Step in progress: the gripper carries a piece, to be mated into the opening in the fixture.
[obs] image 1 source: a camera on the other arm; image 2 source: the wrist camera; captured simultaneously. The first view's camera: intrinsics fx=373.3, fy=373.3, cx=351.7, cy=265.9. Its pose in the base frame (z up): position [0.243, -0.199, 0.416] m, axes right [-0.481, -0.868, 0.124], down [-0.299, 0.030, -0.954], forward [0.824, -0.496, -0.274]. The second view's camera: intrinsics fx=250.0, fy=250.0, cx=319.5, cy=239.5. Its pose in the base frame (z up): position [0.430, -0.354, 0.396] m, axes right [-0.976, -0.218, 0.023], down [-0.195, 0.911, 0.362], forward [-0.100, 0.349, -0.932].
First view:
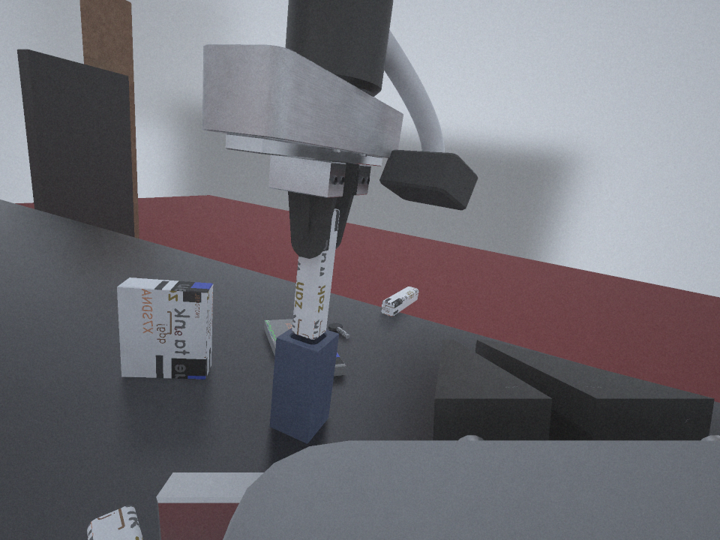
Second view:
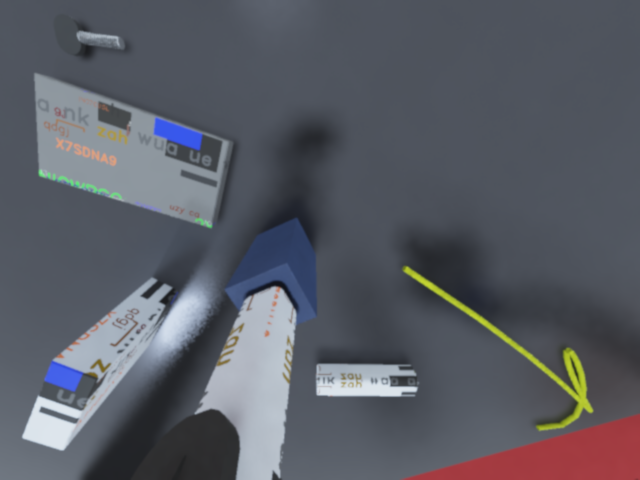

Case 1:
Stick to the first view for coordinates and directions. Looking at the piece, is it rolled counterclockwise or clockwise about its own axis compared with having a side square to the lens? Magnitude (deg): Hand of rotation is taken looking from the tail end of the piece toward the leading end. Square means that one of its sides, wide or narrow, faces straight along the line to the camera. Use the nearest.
clockwise, 27.7°
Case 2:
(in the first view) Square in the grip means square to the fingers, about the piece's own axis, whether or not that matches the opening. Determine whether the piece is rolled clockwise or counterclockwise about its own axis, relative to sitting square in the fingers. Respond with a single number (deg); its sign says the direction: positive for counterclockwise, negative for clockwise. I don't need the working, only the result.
0.0
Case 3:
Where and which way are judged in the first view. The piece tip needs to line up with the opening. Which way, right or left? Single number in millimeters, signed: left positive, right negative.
0.0
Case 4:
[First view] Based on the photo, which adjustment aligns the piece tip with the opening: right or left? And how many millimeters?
0.0 mm
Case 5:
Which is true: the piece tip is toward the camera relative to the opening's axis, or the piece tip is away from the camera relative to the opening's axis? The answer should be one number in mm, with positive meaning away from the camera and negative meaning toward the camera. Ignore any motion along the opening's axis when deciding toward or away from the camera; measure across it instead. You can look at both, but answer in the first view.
0.0
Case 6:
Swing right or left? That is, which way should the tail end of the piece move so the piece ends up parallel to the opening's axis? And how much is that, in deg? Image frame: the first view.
0.0°
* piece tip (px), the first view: [309, 331]
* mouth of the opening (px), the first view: [308, 335]
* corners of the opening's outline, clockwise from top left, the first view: [288, 336], [303, 326], [328, 334], [314, 345]
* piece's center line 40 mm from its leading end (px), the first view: [315, 270]
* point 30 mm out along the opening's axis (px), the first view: [313, 290]
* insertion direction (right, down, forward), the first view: [-0.12, 0.95, 0.27]
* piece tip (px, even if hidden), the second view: [270, 307]
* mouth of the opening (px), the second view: [271, 304]
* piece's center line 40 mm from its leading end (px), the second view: [246, 402]
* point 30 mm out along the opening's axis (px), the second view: [256, 363]
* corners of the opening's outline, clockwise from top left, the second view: [241, 295], [281, 278], [301, 312], [263, 327]
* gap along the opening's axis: 2.4 mm
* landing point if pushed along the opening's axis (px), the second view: [271, 304]
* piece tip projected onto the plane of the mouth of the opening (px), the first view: [308, 335]
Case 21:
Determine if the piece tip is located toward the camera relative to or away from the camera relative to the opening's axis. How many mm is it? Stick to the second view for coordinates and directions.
0.0 mm
